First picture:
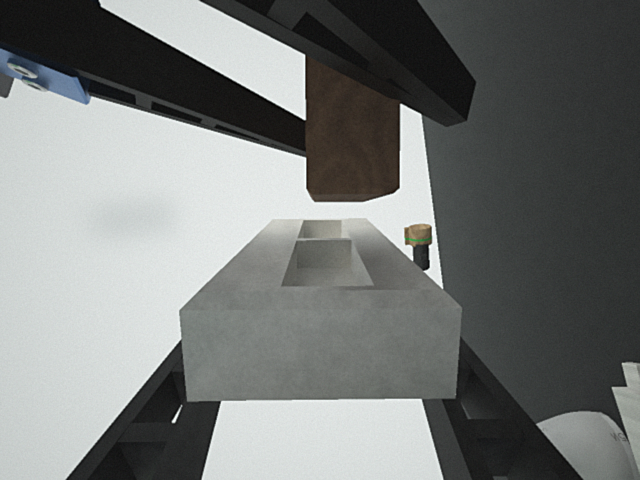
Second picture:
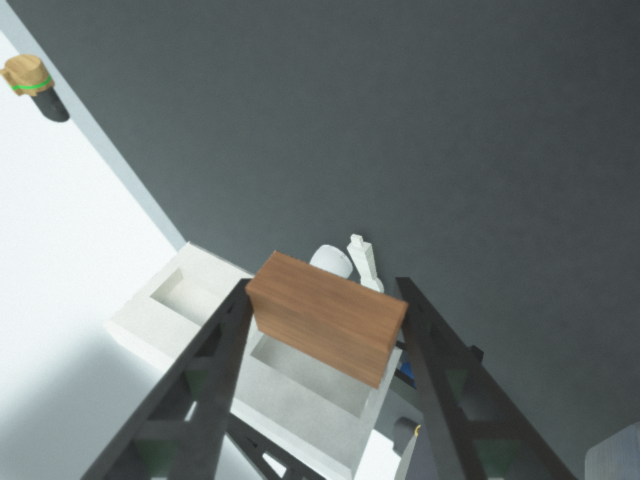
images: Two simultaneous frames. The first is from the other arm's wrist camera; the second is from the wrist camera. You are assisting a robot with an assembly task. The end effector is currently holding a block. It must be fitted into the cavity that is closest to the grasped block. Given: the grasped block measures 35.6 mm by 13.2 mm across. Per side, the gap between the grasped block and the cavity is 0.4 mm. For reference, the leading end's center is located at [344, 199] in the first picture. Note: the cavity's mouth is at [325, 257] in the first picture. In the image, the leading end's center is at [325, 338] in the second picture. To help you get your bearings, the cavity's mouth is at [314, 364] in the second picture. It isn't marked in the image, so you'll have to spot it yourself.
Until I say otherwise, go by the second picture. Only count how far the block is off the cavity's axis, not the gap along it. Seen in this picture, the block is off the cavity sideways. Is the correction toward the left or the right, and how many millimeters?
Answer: Toward the left, 2 mm

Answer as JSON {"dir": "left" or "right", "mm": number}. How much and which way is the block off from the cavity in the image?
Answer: {"dir": "right", "mm": 2}

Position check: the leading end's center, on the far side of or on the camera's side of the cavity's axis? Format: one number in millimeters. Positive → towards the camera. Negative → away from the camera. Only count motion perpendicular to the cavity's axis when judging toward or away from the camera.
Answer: -3

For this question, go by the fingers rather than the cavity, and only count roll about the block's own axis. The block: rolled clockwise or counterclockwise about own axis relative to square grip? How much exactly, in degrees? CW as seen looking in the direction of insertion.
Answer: 27° clockwise

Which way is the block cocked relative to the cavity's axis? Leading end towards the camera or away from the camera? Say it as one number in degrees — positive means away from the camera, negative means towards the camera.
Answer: -2

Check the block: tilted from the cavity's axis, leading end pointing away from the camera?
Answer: no

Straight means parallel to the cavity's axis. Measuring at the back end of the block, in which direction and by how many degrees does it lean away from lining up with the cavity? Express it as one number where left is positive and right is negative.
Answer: +6°

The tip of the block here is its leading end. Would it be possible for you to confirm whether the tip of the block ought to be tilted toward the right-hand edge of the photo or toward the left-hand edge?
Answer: It ought to be tilted toward the left-hand edge.
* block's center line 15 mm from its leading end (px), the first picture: [343, 119]
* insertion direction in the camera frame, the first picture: [0.01, 0.98, 0.19]
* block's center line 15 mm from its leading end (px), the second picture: [325, 310]
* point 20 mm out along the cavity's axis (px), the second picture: [320, 336]
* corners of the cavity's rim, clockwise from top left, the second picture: [274, 317], [379, 374], [361, 419], [249, 355]
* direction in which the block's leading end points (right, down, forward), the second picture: [0.01, 0.68, 0.73]
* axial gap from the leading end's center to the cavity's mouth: 12 mm
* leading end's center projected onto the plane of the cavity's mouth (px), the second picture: [321, 354]
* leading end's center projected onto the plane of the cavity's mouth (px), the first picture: [343, 257]
